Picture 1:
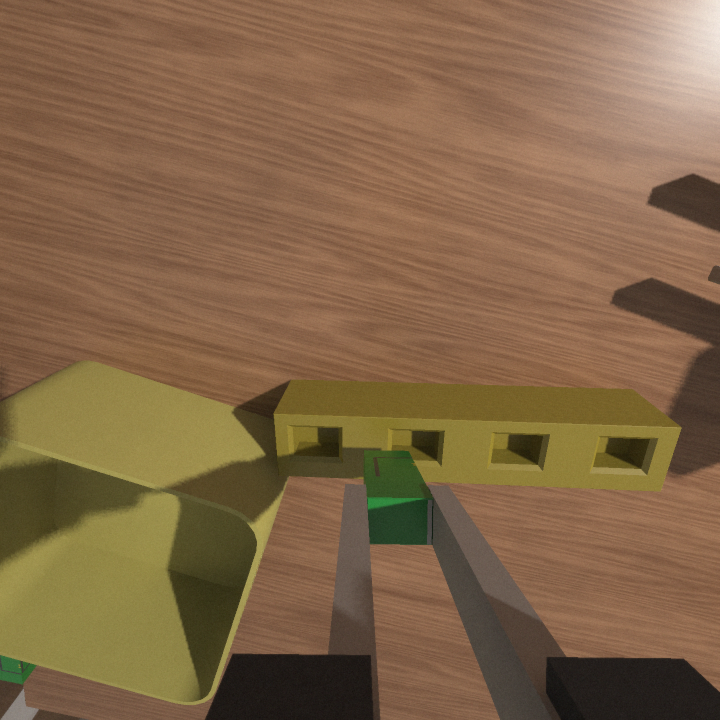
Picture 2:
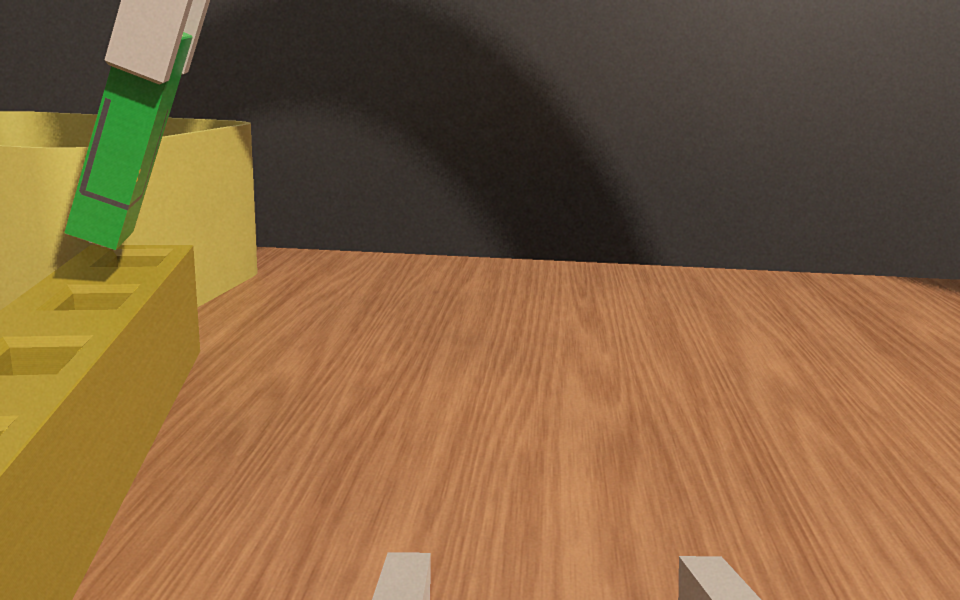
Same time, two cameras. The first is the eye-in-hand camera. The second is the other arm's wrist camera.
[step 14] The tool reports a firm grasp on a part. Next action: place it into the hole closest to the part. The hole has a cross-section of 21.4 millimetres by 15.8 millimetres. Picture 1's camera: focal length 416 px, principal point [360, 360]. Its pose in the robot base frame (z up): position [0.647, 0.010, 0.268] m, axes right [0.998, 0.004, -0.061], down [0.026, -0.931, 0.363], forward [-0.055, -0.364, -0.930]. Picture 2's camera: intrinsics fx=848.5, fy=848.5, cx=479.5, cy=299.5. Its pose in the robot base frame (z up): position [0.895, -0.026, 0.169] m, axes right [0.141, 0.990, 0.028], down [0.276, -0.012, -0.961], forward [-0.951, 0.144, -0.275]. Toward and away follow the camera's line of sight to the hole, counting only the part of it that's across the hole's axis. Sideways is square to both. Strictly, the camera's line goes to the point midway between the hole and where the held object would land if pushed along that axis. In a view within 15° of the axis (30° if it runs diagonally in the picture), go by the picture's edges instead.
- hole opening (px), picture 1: [415, 448]
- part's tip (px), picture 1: [385, 466]
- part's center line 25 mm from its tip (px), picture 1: [390, 484]
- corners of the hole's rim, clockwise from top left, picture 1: [392, 432], [440, 434], [437, 463], [391, 461]
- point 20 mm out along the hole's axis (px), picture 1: [418, 475]
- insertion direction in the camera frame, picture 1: [0.06, -0.36, 0.93]
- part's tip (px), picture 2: [100, 233]
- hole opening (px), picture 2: [90, 296]
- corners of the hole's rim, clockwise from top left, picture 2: [46, 308], [72, 286], [131, 285], [111, 307]
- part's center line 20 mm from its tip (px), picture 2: [119, 167]
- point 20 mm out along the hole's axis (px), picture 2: [83, 223]
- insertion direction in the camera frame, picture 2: [-0.03, 0.96, 0.27]
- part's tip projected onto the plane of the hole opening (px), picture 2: [104, 283]
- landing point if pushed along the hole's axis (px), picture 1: [385, 447]
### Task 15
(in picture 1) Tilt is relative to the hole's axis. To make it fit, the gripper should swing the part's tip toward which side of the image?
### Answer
Right
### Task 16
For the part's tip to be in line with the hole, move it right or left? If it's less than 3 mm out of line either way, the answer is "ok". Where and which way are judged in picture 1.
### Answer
right
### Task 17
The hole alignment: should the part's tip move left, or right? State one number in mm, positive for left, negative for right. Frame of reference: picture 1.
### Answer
-13
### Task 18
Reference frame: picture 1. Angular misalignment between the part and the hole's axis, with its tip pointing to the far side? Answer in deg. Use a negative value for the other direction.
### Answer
+20
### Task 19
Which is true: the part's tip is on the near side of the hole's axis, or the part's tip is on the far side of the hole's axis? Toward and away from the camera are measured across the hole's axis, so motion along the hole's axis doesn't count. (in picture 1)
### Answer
near side
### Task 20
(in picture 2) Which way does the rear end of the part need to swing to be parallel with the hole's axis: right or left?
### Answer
left
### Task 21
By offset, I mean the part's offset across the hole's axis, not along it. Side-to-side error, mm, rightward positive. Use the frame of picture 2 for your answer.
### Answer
4 mm
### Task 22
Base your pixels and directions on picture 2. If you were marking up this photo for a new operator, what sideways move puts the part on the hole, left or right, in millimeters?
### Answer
Left, 4 mm
